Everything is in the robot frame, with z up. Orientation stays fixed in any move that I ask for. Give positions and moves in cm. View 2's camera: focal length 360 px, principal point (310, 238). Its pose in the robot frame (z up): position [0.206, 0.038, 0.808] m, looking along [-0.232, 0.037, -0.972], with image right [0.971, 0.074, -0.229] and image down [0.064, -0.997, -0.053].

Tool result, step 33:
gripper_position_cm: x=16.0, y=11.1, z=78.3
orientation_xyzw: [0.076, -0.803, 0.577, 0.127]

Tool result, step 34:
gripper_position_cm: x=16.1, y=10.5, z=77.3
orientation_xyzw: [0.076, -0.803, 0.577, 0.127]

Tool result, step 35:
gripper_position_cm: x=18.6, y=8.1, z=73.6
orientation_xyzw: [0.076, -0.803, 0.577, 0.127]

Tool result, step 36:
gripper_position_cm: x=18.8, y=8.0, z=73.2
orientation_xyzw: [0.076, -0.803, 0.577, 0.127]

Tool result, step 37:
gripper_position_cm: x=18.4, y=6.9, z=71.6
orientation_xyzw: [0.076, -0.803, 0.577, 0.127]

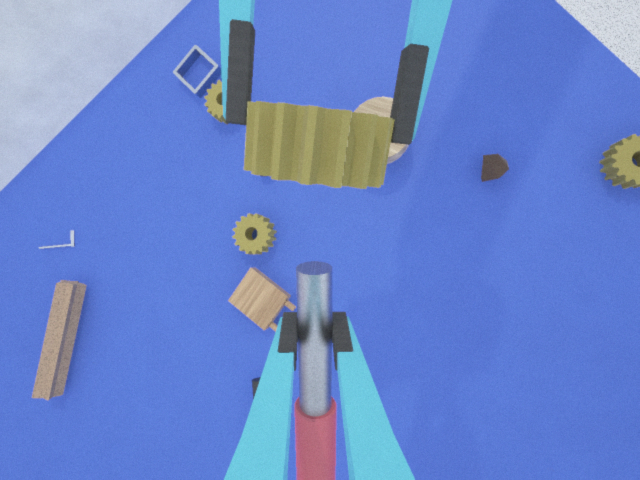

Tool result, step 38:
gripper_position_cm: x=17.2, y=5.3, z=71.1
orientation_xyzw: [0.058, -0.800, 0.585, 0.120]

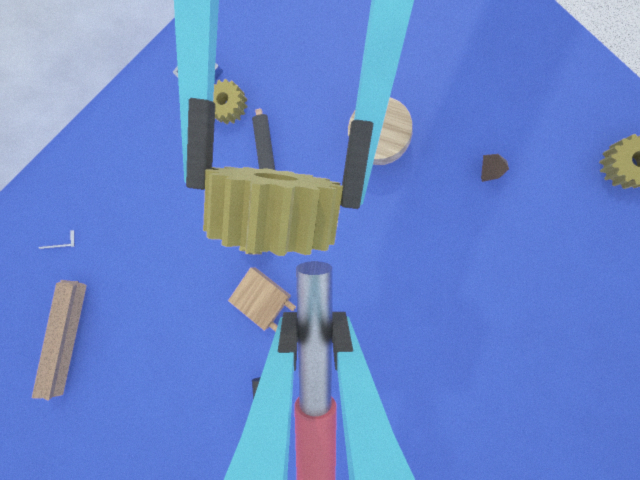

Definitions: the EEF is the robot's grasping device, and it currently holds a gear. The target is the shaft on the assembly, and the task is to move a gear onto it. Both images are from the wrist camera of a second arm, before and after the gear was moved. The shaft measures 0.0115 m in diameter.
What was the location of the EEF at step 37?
x=18.4, y=6.9, z=71.6
